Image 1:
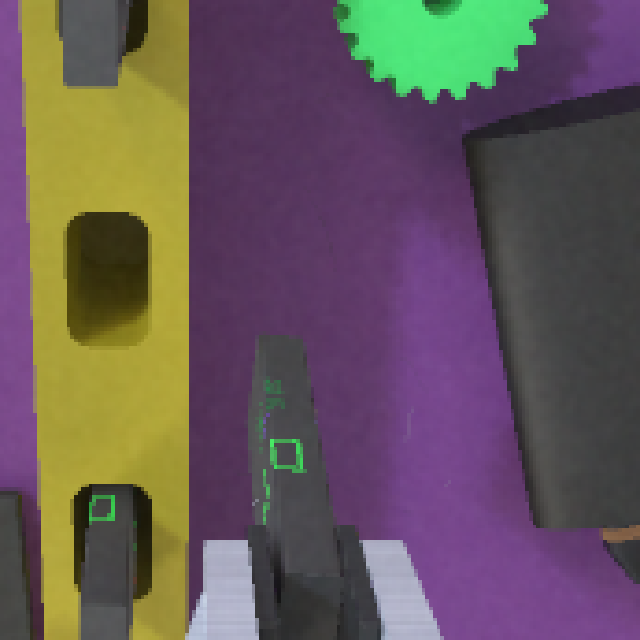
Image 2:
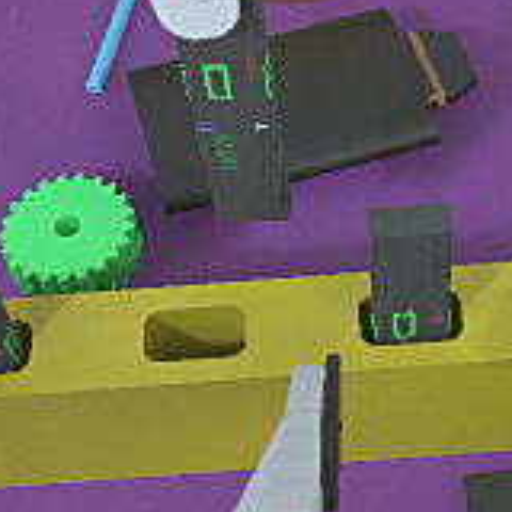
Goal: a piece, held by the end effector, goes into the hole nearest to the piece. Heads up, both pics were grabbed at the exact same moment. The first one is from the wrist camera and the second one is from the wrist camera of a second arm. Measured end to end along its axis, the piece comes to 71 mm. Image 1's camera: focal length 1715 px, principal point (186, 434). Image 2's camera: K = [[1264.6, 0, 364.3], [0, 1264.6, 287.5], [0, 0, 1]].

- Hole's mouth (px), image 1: (107, 280)
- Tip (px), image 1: (274, 383)
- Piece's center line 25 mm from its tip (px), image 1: (283, 455)
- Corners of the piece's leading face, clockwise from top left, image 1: (258, 332), (304, 337), (291, 432), (246, 428)
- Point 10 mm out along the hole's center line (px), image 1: (104, 304)
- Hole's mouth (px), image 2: (195, 333)
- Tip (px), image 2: (254, 208)
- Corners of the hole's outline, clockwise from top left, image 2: (144, 311), (246, 303), (247, 355), (142, 363)
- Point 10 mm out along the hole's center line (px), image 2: (187, 306)
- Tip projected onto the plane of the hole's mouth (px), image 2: (258, 230)
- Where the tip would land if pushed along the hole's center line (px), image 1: (272, 363)
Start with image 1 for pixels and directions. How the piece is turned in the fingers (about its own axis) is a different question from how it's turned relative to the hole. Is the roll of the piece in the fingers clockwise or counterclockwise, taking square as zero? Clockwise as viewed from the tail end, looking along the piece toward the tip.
Clockwise
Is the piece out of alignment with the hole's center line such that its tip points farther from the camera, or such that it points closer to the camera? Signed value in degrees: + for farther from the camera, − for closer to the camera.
0
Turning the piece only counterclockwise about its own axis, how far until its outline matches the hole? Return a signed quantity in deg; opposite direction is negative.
6
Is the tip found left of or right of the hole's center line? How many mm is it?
24.4 mm right
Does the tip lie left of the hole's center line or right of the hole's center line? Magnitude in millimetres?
24.4 mm right
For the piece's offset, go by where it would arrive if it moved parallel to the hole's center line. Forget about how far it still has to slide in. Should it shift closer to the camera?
Yes
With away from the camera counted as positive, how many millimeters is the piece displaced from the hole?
13.2 mm
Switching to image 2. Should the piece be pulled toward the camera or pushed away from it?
pulled
